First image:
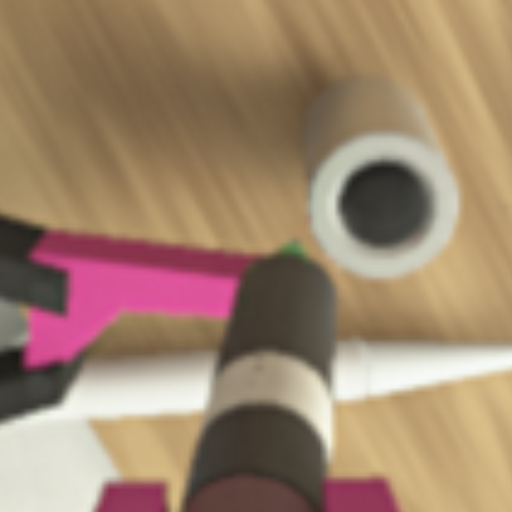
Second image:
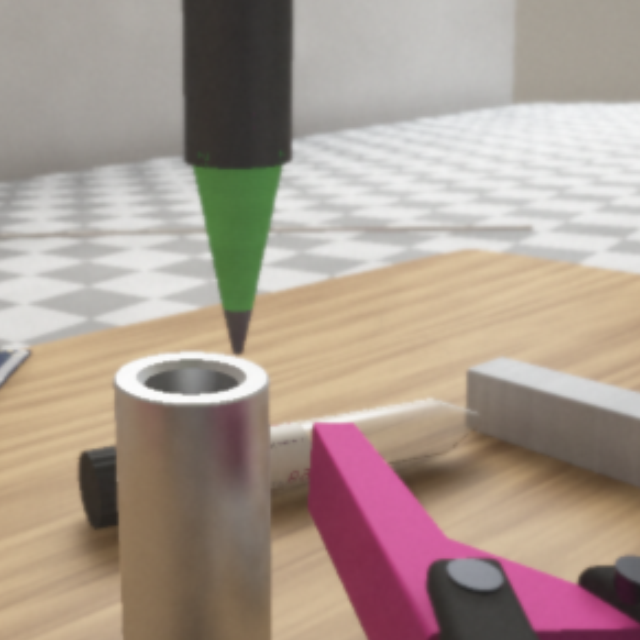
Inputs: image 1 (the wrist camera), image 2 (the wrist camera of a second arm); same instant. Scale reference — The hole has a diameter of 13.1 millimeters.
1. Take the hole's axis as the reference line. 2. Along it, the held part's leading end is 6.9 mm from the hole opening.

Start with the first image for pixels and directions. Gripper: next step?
Tilt the held part's tail end 3° right, pivoting on its leading end. Move the held part 12.9 mm right and 1.4 mm towards the camera. Then guide it straight in.
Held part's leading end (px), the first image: [294, 242]
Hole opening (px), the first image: [383, 206]
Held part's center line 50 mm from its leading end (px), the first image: [273, 382]
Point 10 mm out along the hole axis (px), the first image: [388, 226]
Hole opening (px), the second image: [190, 376]
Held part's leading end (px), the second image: [237, 353]
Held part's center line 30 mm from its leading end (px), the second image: [237, 110]
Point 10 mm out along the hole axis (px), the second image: [189, 305]
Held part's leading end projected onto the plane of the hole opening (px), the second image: [238, 406]
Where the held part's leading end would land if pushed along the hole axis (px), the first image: [293, 228]
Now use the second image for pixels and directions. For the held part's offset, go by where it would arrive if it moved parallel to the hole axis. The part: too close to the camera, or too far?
Too close
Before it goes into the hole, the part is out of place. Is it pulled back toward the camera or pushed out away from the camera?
Pulled back
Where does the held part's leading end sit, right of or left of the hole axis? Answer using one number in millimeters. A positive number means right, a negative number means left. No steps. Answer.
6.1
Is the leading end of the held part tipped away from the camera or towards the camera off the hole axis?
Away
